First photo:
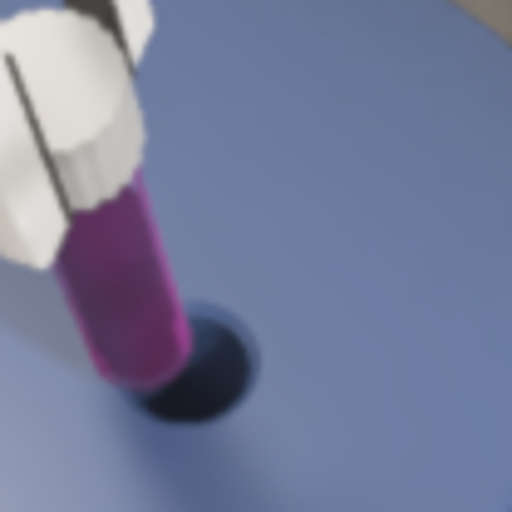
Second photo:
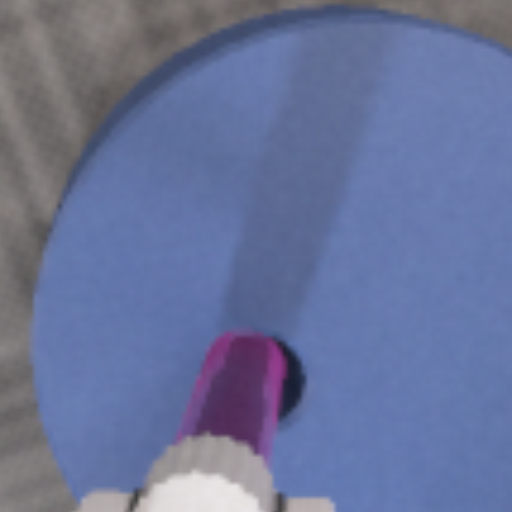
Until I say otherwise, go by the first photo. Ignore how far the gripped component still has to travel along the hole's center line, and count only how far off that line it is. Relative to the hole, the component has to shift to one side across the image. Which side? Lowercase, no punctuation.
right
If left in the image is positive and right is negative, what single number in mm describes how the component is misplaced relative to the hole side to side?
+5.3 mm
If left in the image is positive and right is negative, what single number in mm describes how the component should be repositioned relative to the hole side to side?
-5.3 mm
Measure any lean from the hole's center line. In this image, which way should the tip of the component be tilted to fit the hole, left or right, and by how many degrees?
Left, 4 degrees
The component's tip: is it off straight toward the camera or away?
Away, by 8°.
